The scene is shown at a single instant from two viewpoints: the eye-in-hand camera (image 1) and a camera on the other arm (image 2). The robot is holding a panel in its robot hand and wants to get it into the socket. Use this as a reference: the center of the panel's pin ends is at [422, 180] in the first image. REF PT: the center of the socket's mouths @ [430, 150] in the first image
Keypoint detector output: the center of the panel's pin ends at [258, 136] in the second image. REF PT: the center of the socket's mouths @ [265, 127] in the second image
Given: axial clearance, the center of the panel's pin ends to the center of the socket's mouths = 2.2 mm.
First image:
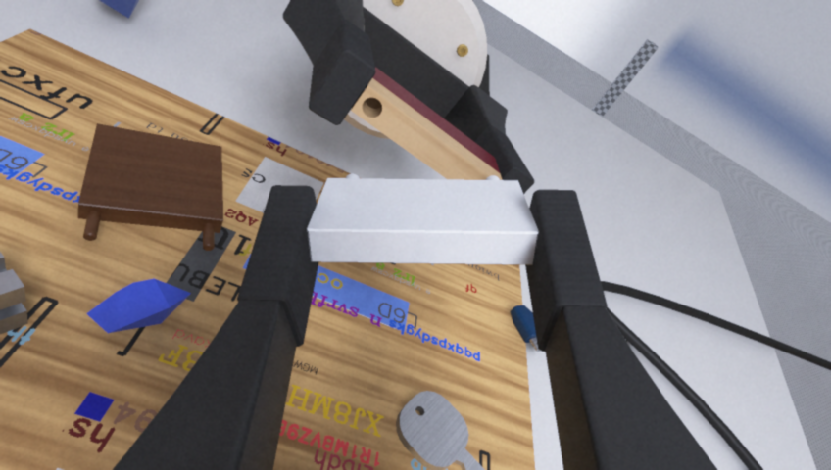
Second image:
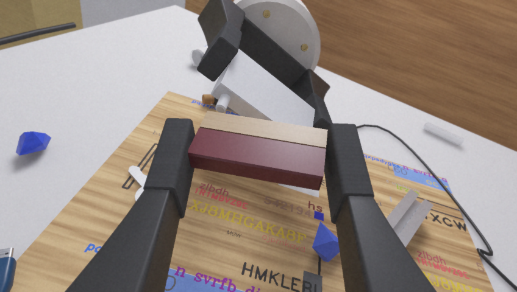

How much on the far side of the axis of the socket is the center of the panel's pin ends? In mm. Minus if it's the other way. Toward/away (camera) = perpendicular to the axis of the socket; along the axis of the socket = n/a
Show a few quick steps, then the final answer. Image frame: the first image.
The first image: leading end at [422, 180], socket at [430, 150]
The second image: leading end at [258, 136], socket at [265, 127]
Let g be the gap along the axis, d the offset away from the first image's camera, and s the offset to the right in the first image
s ≈ -2.4 mm
In the first image it looks 8.8 mm out along the axis: 0.36 g + 0.93 d + 0.02 s = 8.8
In the second image it looks -4.5 mm out along the axis: 0.71 g - 0.61 d + 0.34 s = -4.5
Solving: g = 2.2 mm, d = 8.6 mm
Answer: 8.6
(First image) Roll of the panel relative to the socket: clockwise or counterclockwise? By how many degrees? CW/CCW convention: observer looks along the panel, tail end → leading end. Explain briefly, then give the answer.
Across its leading end, its midline runs from [345, 179] to [499, 181]
Matched to the socket, that would run from [358, 135] to [480, 221]
So it's rolled about 37° counterclockwise
Answer: Counterclockwise, 37°
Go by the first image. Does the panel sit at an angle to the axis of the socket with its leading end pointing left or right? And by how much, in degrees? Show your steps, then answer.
Leading end at [422, 180]
30 mm back along its center line: [422, 232]
If it were straight, that would be at [421, 232]
The difference has a component of 0.6 px right
At about 4.14 px/mm, that's 0.6 / 4.14 = 0.1 mm
Its tail end leans asin(0.1 / 30) = 0° that way
Answer: 0°
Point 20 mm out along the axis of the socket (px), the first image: [431, 178]
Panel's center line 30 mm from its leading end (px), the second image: [270, 93]
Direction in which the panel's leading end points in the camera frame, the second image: [-0.21, 0.73, -0.65]
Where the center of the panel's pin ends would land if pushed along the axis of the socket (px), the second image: [257, 139]
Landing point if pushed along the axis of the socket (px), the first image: [422, 177]
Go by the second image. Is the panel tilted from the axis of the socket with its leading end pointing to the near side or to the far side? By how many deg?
0°
